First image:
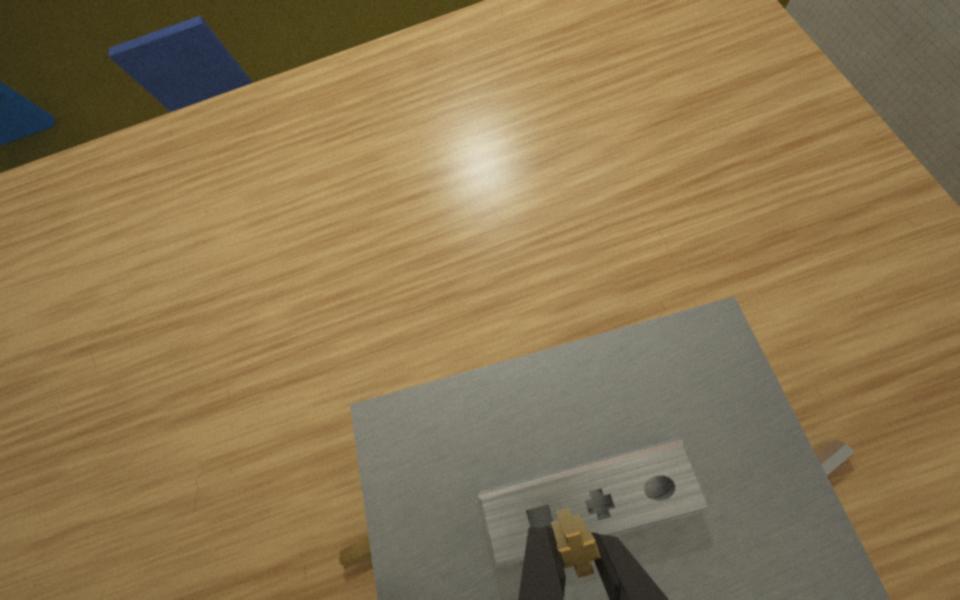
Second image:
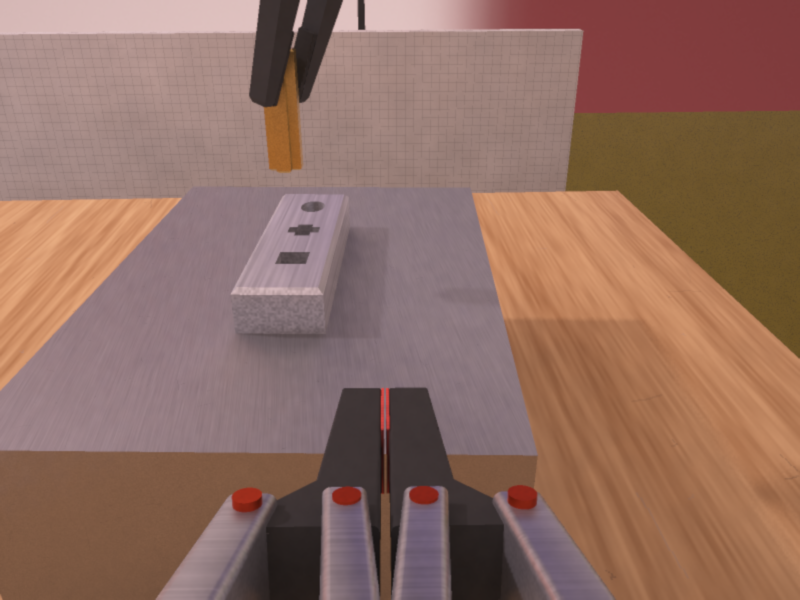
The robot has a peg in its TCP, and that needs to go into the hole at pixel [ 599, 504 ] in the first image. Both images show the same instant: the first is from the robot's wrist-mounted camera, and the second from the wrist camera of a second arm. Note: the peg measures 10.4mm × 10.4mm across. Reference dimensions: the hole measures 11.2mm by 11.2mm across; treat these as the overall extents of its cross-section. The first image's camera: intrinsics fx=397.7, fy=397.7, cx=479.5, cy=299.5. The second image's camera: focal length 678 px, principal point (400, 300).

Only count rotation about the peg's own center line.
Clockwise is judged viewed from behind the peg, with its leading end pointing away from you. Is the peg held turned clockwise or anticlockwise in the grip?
Anticlockwise

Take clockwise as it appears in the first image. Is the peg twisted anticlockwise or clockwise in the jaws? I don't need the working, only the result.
Anticlockwise
